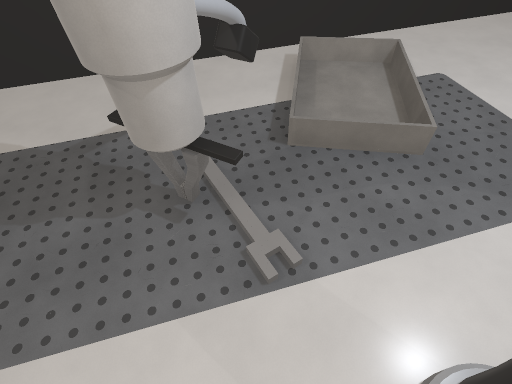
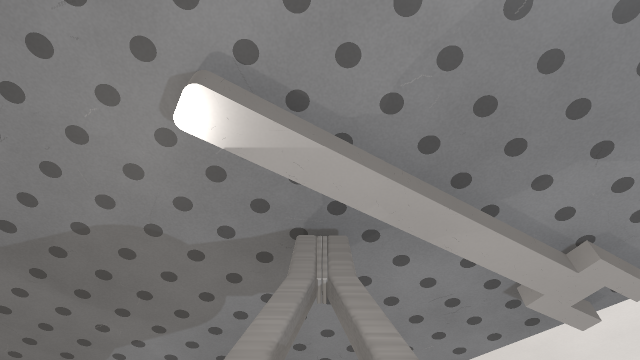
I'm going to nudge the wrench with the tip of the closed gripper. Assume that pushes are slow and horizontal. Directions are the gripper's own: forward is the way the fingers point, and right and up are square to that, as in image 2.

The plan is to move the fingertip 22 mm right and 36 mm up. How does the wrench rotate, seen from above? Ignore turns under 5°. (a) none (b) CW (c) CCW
b

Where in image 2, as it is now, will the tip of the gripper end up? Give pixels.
(395, 163)

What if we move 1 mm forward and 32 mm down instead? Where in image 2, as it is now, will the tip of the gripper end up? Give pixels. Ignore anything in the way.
(321, 300)

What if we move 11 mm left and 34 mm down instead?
(294, 304)
